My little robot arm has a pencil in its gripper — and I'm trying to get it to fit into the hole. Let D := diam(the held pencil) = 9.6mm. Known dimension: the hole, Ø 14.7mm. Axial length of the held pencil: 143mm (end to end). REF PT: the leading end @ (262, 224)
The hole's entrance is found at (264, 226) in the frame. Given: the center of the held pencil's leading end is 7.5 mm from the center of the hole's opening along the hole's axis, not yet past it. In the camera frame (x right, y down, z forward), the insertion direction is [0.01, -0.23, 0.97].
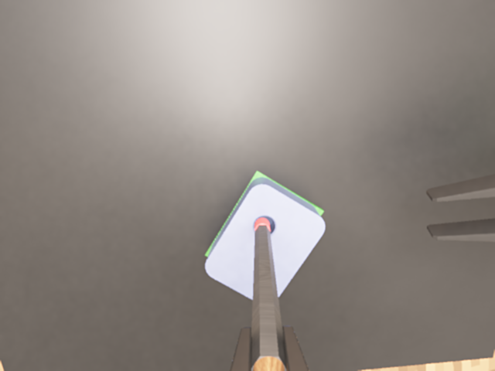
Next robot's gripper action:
Swing the pencil's back end 2.3° away from the camera, pivoting on its leading end. Move the pencil 4 mm away from the camera. Then guide it straight in.
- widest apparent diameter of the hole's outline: 21 px
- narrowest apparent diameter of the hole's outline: 20 px
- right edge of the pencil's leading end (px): (267, 224)
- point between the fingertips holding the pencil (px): (267, 336)
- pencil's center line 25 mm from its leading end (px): (262, 237)
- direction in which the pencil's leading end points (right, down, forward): [0.02, -0.19, 0.98]
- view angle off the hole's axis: 19.5°
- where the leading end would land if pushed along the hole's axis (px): (261, 221)
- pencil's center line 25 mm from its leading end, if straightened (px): (262, 238)
